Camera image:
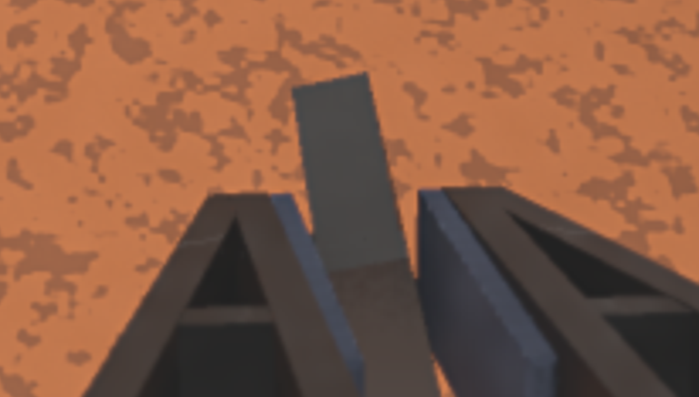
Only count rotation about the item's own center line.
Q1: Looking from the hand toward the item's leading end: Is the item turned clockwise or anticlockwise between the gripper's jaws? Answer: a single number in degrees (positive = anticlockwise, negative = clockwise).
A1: +14

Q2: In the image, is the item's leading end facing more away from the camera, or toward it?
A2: Away
